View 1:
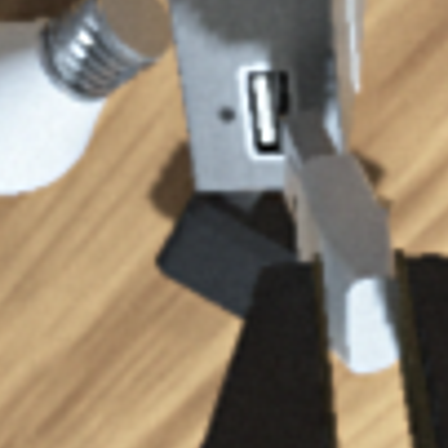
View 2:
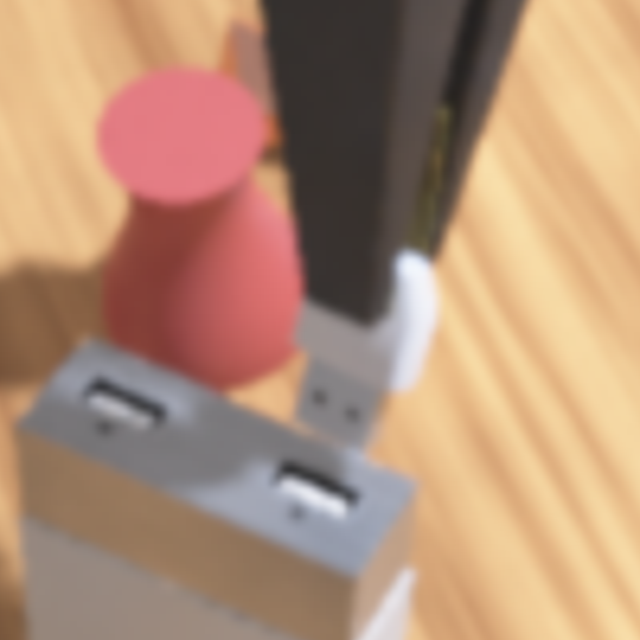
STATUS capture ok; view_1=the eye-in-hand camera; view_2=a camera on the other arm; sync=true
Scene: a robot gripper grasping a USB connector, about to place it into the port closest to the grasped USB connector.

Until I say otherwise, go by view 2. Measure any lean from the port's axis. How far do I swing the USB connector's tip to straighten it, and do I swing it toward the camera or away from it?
17°, away from the camera
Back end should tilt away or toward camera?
toward
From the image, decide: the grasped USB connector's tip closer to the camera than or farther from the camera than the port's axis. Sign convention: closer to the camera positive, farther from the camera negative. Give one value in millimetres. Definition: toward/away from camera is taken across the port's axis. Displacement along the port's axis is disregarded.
-4
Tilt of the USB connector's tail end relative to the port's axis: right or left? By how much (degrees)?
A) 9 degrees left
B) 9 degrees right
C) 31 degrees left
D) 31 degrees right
B
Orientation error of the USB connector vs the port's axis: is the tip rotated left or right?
left
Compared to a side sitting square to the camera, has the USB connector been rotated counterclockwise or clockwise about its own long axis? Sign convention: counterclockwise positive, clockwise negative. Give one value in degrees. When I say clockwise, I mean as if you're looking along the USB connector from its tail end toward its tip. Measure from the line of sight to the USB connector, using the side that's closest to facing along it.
-21
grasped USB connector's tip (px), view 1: [301, 152]
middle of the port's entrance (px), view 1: [270, 113]
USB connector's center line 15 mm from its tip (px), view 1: [335, 233]
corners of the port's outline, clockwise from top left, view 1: [244, 71], [287, 70], [295, 154], [254, 155]
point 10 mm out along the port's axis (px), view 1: [262, 164]
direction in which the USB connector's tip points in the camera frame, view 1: [-0.29, -0.49, 0.82]
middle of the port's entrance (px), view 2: [316, 487]
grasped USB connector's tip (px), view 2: [334, 432]
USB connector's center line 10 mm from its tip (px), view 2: [350, 373]
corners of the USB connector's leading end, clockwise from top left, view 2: [289, 420], [305, 407], [379, 444], [364, 457]
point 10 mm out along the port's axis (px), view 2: [319, 443]
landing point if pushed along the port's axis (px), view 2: [332, 466]
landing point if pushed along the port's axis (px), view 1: [306, 113]
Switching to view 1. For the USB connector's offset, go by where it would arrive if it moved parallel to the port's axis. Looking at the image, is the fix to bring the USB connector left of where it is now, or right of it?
The fix is to bring it left.
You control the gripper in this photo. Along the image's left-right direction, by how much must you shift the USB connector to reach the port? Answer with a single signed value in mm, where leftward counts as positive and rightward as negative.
+4 mm
